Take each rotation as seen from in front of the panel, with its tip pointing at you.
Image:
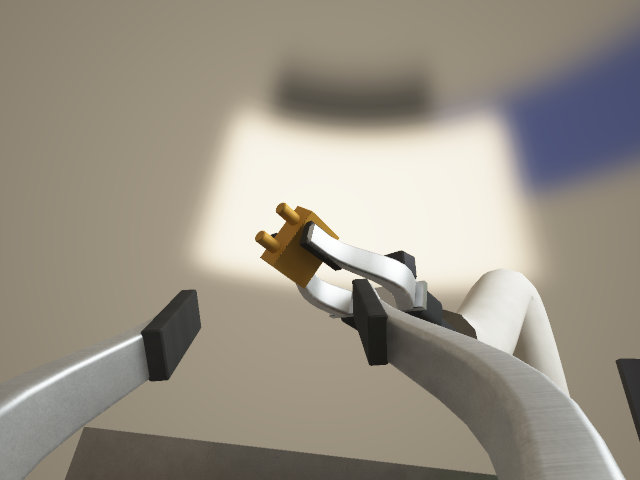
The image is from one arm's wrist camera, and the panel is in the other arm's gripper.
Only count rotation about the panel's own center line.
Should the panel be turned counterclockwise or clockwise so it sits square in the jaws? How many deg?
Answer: Counterclockwise, 30 deg
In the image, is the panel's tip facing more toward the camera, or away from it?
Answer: Toward
